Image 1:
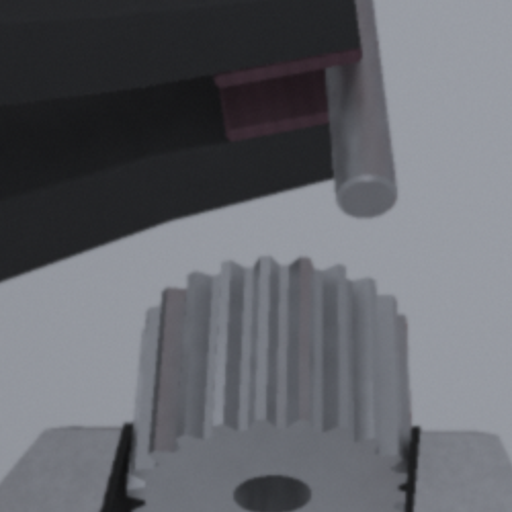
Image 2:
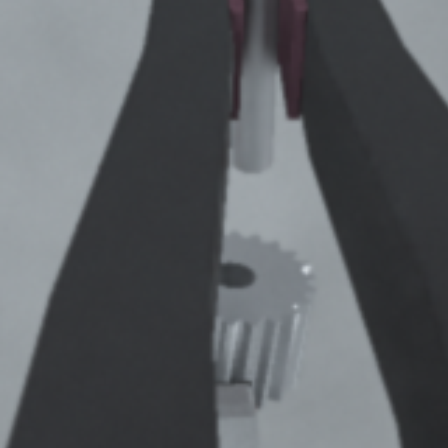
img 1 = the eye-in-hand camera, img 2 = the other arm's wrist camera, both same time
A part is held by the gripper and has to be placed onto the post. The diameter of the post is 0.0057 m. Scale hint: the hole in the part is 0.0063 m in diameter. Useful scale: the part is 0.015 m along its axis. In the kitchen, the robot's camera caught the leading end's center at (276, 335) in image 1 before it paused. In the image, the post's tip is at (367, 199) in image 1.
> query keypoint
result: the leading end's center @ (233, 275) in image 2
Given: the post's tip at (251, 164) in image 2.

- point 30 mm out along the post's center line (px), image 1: (396, 475)
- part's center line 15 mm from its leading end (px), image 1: (272, 492)
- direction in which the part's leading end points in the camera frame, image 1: [-0.07, -0.71, 0.70]
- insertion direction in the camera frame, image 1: [-0.13, -0.64, 0.76]
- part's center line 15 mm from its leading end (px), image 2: (220, 359)
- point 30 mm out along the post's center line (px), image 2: (243, 328)
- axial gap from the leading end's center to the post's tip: 12.2 mm
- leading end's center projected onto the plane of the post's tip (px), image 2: (235, 202)
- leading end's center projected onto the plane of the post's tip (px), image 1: (272, 232)
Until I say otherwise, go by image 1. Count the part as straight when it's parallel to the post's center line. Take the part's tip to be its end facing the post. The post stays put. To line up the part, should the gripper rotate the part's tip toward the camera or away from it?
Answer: Rotate the tip 5.4° away from the camera.
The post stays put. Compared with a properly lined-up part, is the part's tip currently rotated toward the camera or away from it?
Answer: The tip is rotated 5.4° toward the camera.
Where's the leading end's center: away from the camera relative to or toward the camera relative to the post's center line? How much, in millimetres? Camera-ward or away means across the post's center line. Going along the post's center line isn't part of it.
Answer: away, 3.3 mm
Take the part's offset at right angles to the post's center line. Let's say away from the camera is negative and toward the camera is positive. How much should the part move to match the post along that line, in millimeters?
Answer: +3.3 mm
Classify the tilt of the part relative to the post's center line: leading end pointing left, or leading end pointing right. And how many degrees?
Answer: right, 3.3 deg
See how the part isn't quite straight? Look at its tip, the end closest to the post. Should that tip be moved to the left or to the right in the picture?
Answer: Left
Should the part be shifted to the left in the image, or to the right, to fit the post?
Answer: It should be shifted to the right.
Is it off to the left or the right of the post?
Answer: left
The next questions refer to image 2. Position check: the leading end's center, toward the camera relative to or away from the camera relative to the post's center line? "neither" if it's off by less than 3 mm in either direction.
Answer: toward
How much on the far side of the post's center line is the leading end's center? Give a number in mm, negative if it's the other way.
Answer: -9.4
